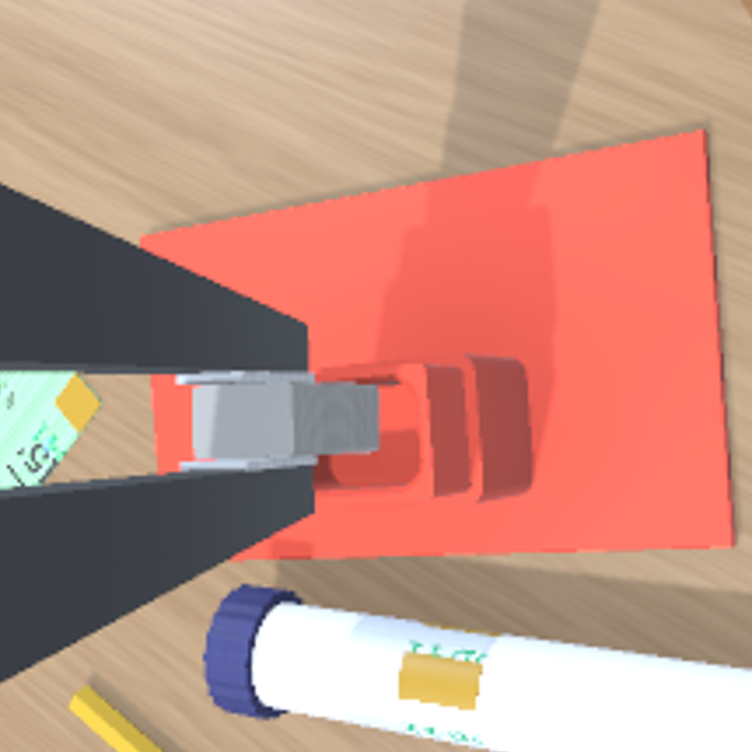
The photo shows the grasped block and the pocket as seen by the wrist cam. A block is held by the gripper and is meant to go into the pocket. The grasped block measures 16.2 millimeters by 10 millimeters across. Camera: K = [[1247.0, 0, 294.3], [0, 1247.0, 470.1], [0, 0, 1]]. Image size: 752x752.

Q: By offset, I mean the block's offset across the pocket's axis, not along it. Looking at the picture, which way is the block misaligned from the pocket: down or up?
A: Up
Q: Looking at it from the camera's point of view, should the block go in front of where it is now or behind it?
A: front
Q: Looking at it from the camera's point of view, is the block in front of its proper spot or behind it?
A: behind
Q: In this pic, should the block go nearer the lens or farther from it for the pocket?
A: Nearer
